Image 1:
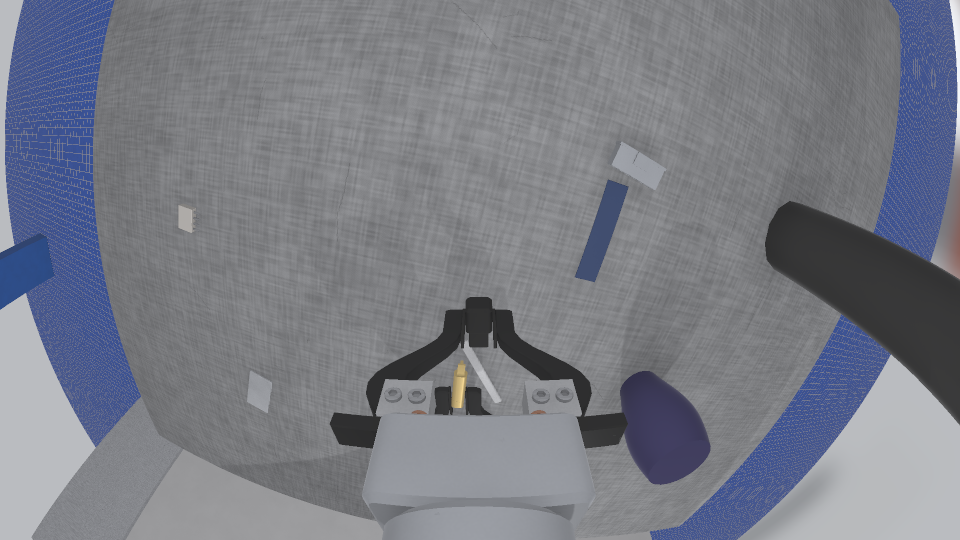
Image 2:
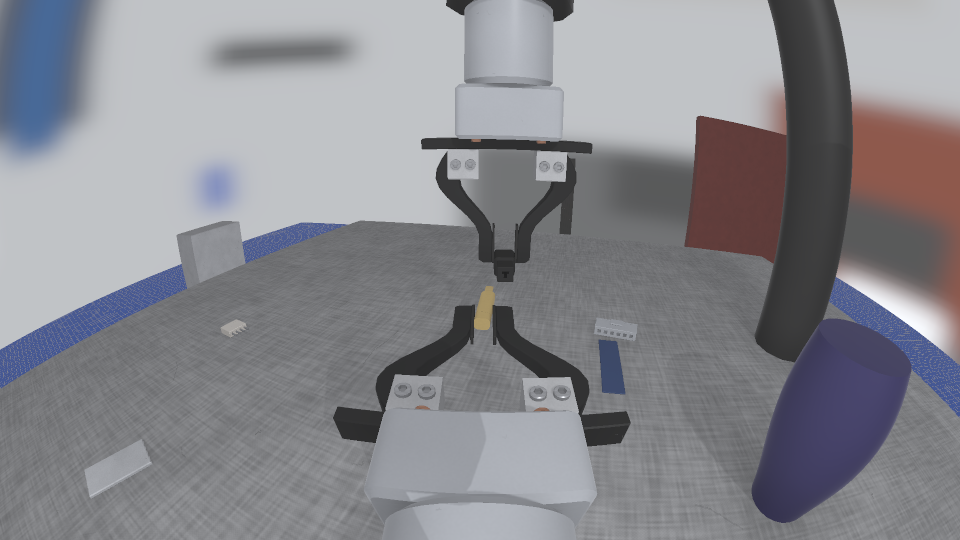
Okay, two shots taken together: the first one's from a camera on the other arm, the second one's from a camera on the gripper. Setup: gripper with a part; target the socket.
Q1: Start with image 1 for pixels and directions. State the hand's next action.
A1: Tilt the part's tail end 6 degrees right, pivoting on its tip. Shift the part 9.0 mm right and 1.1 mm closer to the camera. Then slide it straight in.

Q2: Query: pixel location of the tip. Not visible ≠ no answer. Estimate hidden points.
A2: x=461, y=362

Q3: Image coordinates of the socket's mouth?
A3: x=478, y=341

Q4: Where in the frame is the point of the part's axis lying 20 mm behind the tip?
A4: x=459, y=388

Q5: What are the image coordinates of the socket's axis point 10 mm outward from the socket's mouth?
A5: x=478, y=356

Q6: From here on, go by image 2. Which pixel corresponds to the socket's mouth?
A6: x=505, y=274

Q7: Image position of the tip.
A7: x=489, y=289

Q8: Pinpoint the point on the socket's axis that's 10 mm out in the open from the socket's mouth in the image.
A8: x=506, y=283

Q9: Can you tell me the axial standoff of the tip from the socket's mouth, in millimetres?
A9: 15.7

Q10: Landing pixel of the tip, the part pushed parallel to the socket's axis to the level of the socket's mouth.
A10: x=489, y=275

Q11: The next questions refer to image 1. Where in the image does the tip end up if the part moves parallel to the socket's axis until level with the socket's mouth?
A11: x=460, y=340
